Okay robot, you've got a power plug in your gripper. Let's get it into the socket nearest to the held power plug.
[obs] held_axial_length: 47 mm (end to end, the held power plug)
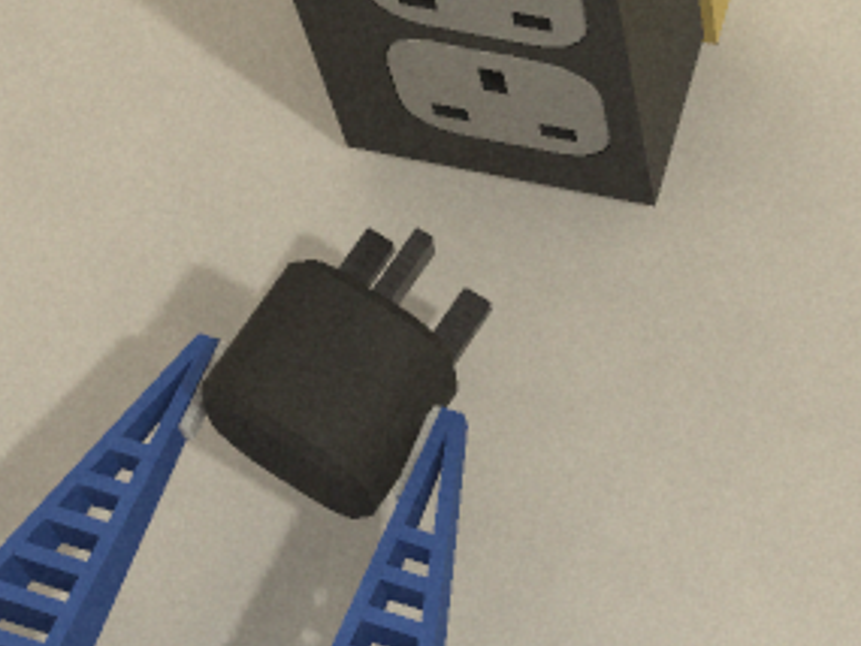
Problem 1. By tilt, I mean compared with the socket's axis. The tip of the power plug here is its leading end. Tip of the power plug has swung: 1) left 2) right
2
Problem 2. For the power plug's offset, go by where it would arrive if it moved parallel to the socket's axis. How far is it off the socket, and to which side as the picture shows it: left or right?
3.5 mm to the left
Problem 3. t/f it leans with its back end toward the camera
false
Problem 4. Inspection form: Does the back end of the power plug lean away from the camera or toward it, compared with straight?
The back end leans 8° away from the camera.
